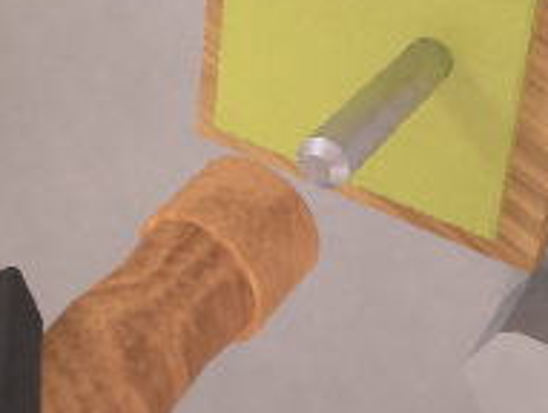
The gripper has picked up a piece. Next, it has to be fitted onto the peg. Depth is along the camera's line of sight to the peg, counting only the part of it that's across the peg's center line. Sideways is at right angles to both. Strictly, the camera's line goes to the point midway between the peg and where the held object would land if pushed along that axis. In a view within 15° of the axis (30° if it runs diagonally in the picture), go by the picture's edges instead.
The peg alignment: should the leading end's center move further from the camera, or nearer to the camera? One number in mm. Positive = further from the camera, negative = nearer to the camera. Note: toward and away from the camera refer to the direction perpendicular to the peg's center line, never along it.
-1
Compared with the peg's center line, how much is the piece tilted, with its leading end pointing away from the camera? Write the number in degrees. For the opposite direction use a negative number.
-7
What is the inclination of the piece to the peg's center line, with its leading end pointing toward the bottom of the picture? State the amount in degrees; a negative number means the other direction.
-1
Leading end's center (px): [258, 216]
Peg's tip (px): [317, 168]
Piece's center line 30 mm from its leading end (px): [113, 364]
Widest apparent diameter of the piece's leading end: 147 px
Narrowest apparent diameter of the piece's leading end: 90 px
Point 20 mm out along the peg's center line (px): [244, 239]
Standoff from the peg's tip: 14 mm
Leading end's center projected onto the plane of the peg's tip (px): [306, 170]
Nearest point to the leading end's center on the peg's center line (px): [269, 215]
